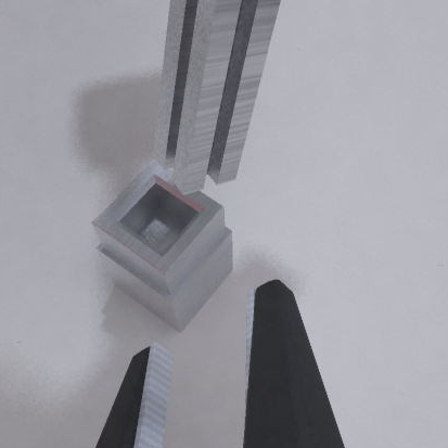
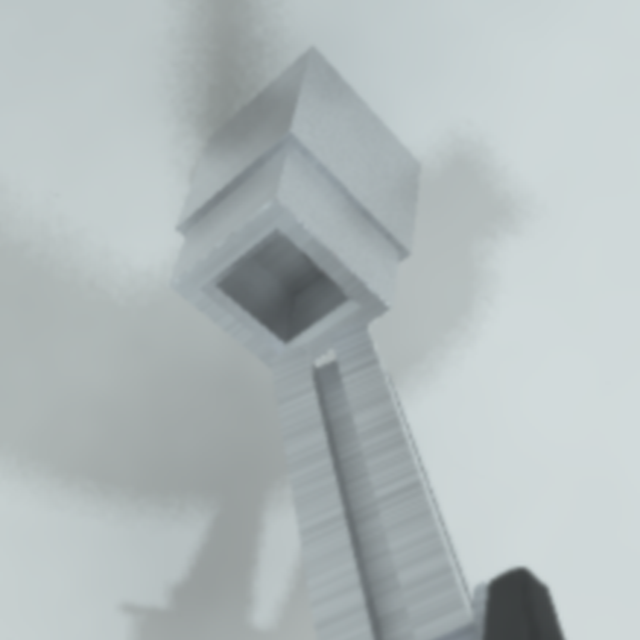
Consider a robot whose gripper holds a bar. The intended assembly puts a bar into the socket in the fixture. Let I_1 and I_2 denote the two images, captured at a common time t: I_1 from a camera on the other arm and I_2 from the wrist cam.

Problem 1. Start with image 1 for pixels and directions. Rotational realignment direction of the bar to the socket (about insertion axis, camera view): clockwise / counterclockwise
counterclockwise
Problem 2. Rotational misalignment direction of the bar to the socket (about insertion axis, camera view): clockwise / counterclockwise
clockwise
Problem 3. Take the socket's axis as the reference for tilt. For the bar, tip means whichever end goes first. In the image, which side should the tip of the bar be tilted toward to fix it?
Right
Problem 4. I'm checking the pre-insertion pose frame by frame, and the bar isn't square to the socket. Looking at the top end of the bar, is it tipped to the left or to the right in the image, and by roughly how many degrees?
To the right, about 14°
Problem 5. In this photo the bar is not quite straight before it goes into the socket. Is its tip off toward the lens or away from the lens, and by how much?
Toward the lens, 14°
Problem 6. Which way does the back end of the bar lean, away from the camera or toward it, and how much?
Away from the camera, 14 degrees.
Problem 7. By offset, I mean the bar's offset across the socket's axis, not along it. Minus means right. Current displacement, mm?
-15.1 mm
